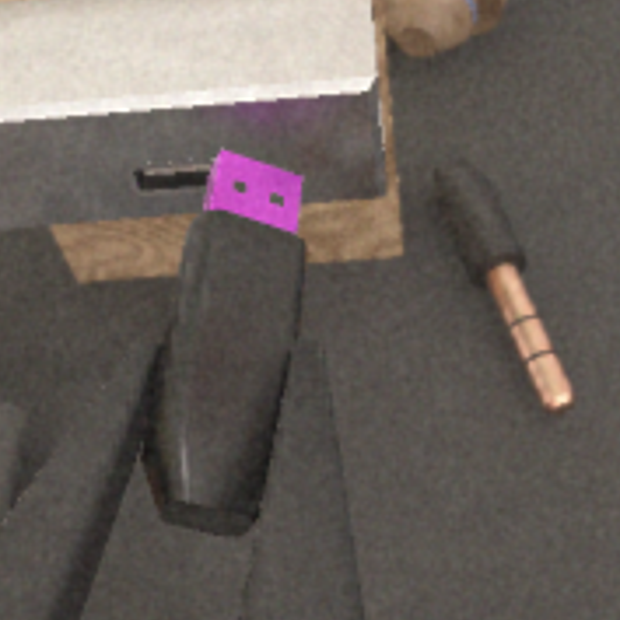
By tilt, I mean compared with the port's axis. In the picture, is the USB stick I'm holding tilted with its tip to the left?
No
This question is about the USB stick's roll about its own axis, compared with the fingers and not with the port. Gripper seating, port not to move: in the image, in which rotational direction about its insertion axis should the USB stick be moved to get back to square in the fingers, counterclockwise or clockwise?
Counterclockwise
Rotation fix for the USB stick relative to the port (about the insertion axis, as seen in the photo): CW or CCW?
CCW
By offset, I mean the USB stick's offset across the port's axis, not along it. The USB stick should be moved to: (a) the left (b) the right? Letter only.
a
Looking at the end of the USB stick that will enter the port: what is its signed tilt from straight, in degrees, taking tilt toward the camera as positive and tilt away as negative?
-4°
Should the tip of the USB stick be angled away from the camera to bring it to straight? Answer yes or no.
no
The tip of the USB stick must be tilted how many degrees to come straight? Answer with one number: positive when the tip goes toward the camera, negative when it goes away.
+4°
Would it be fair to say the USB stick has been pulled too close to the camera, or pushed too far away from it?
pulled
